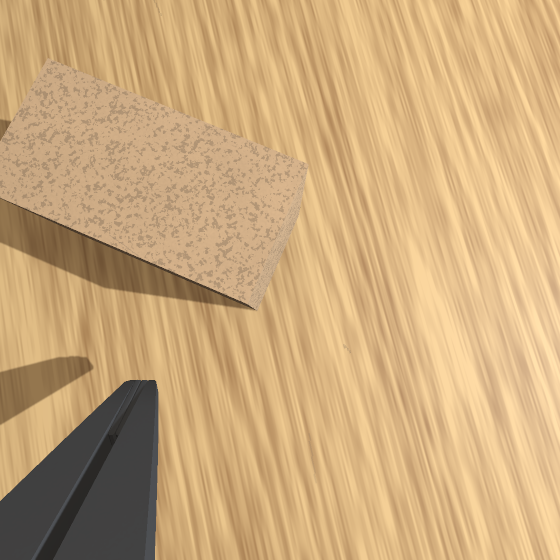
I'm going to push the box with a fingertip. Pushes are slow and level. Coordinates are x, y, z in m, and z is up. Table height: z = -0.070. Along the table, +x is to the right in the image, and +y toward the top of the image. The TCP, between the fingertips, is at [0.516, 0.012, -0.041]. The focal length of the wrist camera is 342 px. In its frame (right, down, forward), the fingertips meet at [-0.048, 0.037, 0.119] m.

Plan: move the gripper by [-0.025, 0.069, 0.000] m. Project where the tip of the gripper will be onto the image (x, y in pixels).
[85, 195]

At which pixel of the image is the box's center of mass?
[169, 204]

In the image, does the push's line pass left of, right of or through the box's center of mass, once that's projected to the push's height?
Left of it

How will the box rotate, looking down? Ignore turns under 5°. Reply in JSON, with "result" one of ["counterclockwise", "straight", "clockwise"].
{"result": "clockwise"}

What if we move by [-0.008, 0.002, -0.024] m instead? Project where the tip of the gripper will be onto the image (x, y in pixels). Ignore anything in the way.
[145, 370]

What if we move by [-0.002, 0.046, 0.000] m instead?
[143, 256]

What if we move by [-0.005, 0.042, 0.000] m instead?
[135, 267]

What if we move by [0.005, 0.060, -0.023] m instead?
[182, 235]
